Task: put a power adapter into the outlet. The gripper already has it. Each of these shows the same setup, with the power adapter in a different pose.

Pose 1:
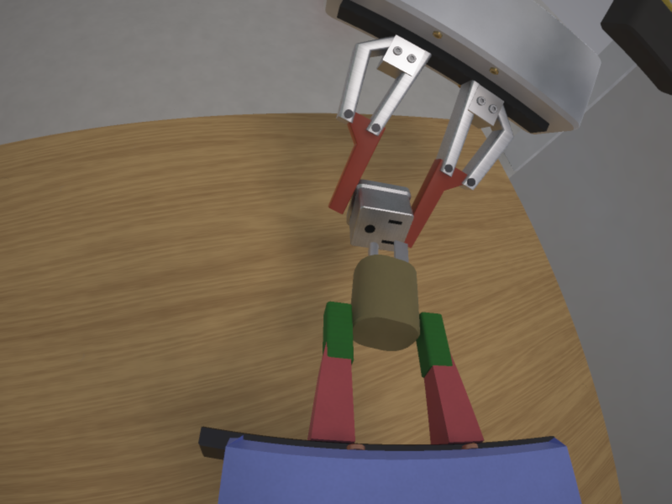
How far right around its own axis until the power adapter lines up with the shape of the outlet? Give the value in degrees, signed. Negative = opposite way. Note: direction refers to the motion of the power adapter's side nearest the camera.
-7
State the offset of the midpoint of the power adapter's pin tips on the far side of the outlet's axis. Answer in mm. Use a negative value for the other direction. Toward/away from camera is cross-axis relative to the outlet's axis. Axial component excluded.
+2
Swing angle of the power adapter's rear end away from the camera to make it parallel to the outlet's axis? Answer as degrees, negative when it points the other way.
-2
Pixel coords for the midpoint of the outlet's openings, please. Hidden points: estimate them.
[381, 230]
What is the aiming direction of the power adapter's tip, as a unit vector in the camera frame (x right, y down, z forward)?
[0.10, -0.69, 0.71]
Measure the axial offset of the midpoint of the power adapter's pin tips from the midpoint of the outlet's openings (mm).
11 mm

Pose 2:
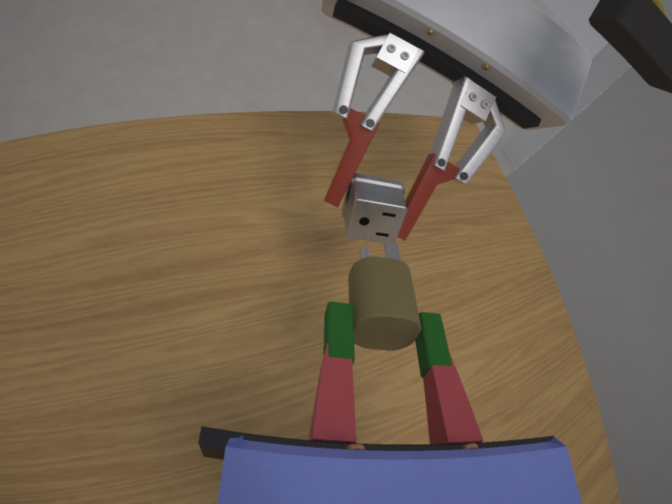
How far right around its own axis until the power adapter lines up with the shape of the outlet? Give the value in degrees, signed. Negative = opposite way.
0
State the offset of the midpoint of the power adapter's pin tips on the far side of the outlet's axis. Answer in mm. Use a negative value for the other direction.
+4
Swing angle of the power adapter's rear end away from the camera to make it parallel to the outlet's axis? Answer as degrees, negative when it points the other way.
0
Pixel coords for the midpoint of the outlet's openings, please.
[375, 223]
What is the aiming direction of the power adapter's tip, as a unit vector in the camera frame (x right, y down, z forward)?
[0.00, -0.66, 0.75]
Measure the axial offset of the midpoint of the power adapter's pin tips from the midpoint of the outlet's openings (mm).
17 mm

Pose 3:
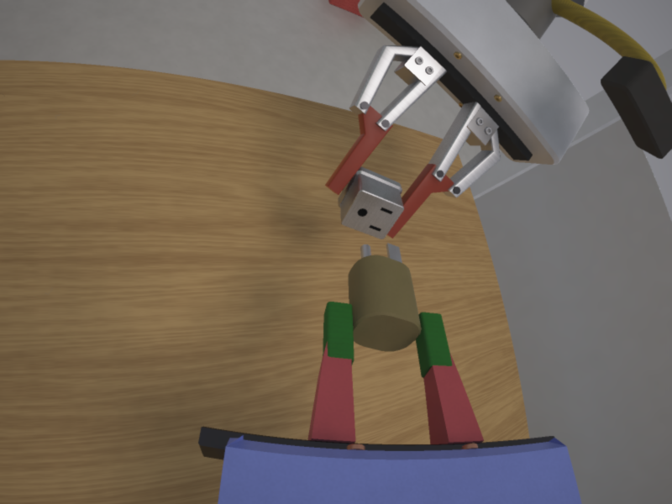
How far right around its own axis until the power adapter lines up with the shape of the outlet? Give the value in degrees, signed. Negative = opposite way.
0
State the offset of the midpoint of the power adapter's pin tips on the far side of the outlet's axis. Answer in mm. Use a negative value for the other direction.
0
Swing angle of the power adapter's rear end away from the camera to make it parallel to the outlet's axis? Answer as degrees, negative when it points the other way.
0
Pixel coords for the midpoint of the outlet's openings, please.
[372, 216]
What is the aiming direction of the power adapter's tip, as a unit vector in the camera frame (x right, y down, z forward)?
[0.00, -0.66, 0.75]
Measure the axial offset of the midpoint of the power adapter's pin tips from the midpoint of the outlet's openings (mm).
28 mm

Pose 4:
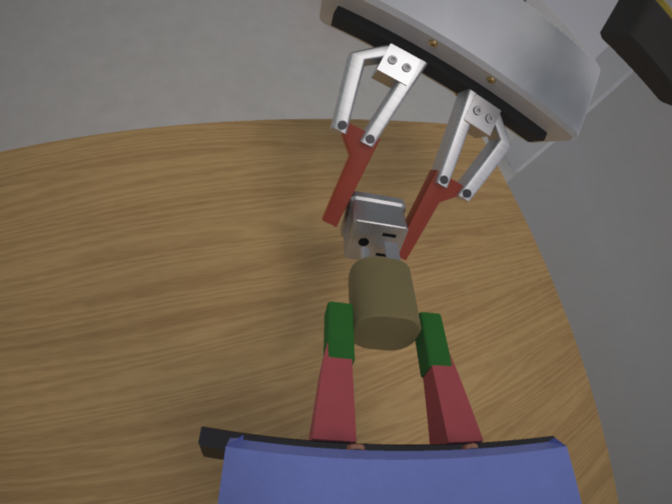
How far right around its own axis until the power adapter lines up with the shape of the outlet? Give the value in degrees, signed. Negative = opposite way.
0
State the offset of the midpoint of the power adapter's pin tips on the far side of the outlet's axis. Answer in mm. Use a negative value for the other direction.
0
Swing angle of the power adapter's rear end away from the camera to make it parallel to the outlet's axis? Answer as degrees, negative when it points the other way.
0
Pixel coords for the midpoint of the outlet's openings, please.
[375, 243]
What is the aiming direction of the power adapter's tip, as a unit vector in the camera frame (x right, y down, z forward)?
[0.00, -0.66, 0.75]
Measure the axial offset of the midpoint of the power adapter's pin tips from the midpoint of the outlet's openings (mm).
6 mm

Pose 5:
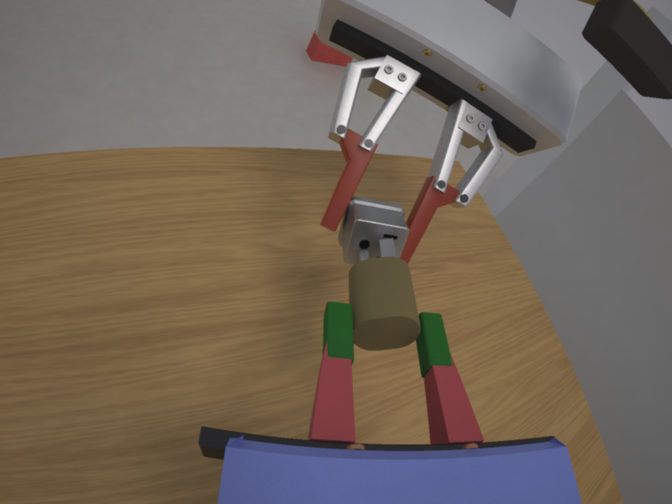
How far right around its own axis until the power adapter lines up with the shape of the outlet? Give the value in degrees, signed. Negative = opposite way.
+22
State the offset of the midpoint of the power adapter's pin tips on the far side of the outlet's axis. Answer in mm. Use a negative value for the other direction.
+2
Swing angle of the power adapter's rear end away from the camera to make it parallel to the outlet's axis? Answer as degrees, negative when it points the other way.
-8
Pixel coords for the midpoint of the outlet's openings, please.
[376, 246]
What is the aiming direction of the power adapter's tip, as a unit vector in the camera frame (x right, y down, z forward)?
[0.00, -0.66, 0.75]
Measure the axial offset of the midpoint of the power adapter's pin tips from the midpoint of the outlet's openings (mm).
1 mm

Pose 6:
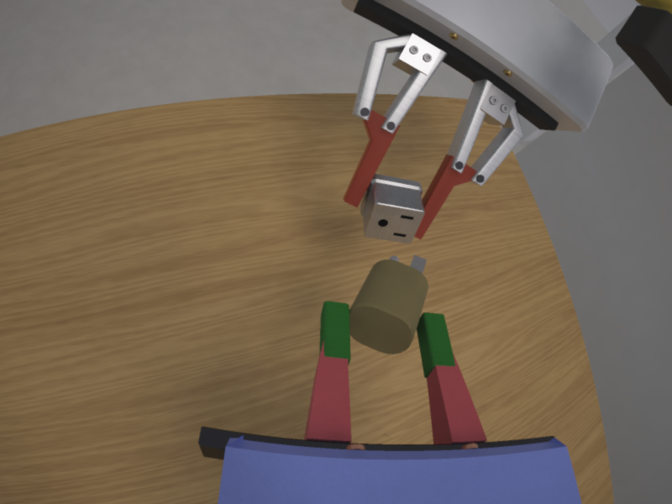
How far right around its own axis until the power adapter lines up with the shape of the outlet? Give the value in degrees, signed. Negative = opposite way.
0
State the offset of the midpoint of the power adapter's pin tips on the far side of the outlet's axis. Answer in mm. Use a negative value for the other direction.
+4
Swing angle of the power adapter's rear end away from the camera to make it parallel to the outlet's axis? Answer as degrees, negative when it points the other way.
+18
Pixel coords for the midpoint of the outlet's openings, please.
[393, 224]
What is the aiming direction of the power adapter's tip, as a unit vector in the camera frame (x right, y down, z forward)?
[0.36, -0.51, 0.78]
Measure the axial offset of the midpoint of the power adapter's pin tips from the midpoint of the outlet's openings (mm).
24 mm

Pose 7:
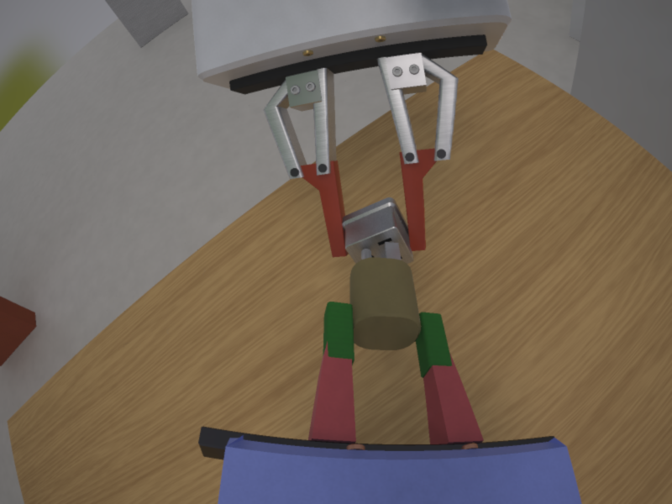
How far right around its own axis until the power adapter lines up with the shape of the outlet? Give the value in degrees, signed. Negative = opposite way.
-33
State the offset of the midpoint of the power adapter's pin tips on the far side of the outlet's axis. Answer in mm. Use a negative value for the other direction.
-2
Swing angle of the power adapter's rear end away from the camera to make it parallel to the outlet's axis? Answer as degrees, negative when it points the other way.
+1
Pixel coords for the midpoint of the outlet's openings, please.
[380, 254]
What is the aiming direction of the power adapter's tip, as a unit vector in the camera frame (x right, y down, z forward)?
[0.02, -0.64, 0.76]
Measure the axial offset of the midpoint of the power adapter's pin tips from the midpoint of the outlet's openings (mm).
1 mm
